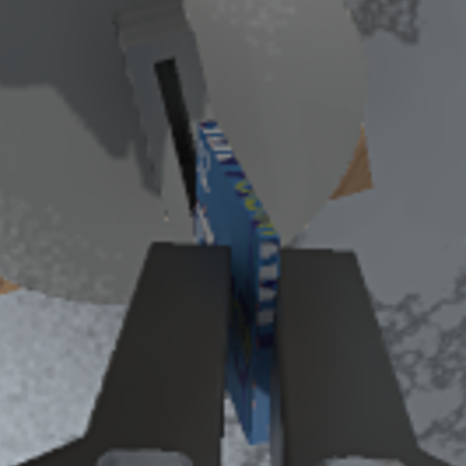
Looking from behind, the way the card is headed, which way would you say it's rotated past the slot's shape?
Clockwise.
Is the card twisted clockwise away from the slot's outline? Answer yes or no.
Yes
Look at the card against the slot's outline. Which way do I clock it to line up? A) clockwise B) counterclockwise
B
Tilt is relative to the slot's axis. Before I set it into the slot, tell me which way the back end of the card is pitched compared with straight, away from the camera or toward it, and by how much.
Toward the camera by 9°
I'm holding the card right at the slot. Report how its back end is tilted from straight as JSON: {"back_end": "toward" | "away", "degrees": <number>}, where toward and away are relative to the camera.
{"back_end": "toward", "degrees": 9}
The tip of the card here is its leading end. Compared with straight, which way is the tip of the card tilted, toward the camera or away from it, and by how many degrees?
Away from the camera, 9°
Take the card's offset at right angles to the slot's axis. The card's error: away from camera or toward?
Away from the camera.
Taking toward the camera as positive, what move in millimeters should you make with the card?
2.2 mm
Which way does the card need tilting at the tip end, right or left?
Right
